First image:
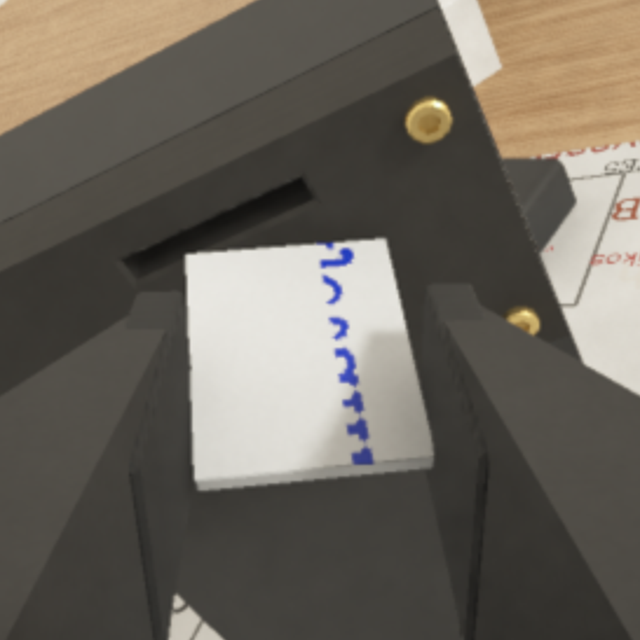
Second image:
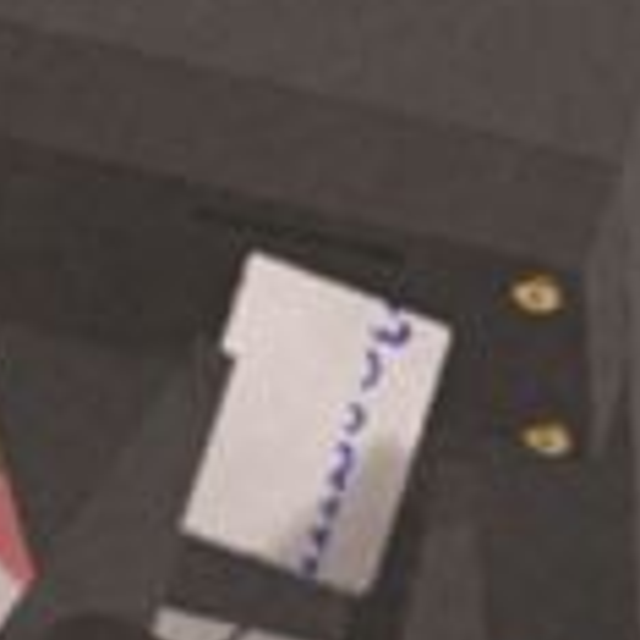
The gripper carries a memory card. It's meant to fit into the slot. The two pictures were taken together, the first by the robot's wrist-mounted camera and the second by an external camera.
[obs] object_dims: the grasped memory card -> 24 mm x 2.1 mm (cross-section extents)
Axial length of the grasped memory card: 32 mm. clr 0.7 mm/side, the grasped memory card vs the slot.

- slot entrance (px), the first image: [215, 233]
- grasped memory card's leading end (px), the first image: [286, 252]
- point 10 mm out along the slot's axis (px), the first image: [210, 279]
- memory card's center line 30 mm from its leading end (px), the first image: [314, 457]
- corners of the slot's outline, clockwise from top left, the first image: [120, 262], [301, 179], [314, 201], [136, 282]
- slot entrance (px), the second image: [294, 238]
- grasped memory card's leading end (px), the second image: [351, 293]
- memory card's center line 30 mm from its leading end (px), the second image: [271, 542]
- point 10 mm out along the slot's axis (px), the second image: [266, 312]
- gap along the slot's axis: 2.3 mm
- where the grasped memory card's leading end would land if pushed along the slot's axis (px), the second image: [357, 276]
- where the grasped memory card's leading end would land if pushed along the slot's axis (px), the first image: [286, 241]

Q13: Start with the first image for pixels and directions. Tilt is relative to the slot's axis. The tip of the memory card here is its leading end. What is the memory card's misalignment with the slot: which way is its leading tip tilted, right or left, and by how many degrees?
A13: Left, 6 degrees

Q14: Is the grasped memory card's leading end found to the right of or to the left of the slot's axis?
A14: right

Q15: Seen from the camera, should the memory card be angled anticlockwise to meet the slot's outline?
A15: Yes

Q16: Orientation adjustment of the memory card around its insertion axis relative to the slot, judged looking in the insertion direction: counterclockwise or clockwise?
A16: counterclockwise

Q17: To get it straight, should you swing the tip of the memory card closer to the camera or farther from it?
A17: farther

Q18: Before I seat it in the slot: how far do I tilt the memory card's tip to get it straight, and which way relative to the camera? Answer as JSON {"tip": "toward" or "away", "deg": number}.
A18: {"tip": "away", "deg": 11}

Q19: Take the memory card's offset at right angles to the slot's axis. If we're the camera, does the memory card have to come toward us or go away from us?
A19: toward us

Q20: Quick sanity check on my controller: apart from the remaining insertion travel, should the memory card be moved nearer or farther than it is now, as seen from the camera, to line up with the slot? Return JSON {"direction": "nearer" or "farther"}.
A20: {"direction": "nearer"}
